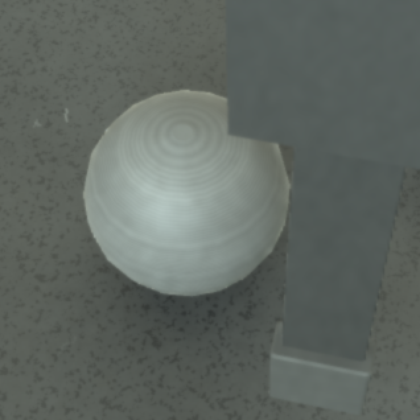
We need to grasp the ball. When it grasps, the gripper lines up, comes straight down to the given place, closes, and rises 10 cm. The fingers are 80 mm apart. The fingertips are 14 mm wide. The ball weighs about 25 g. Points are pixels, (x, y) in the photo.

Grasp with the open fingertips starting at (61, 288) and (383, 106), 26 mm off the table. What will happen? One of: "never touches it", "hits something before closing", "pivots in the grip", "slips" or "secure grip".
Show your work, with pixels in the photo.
Way in: clear.
The fingers overlap it by 17 mm from their tips.
Width at the pads: 41 mm
Once gripped, the pads press on it about 10° from head-on.
Weight: about 25 g
Center of mass: (187, 193), 7 mm horizontally from the middle of where it's gripped
The pads can hold that.
Answer: secure grip
